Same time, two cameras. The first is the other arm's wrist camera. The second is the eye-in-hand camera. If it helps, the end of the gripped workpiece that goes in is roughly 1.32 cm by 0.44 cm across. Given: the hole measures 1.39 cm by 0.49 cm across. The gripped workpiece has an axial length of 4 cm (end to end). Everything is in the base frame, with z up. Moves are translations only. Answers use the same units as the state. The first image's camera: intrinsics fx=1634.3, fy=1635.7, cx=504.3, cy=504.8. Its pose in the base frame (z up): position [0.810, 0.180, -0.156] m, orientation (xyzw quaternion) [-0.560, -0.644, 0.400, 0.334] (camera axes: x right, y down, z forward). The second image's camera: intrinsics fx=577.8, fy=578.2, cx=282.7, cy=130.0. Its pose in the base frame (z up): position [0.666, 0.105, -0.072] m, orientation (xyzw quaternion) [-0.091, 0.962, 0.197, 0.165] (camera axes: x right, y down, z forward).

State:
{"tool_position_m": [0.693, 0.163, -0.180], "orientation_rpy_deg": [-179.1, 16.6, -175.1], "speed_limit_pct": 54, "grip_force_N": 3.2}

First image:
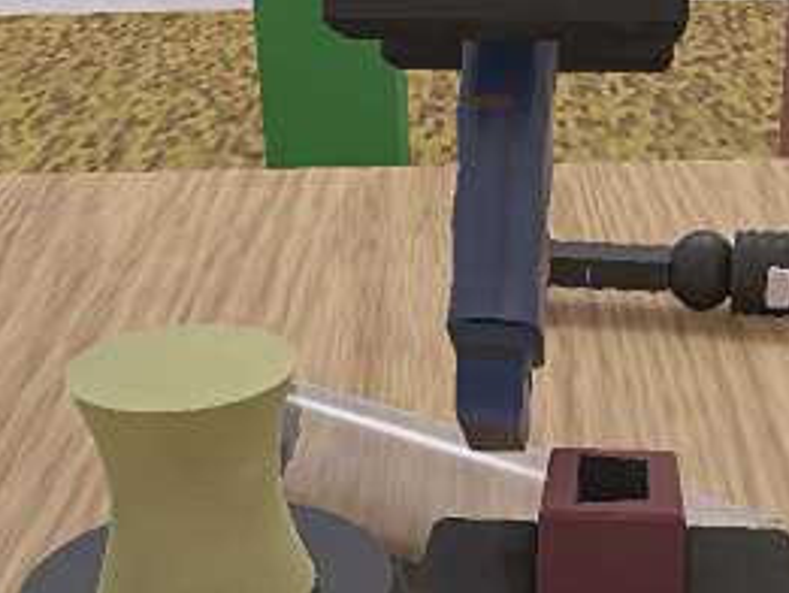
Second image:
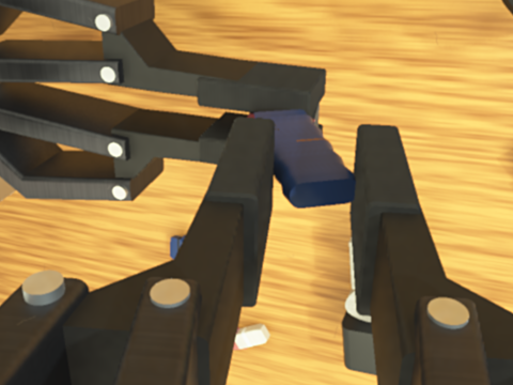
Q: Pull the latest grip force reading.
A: 3.2 N

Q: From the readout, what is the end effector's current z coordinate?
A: -0.180 m
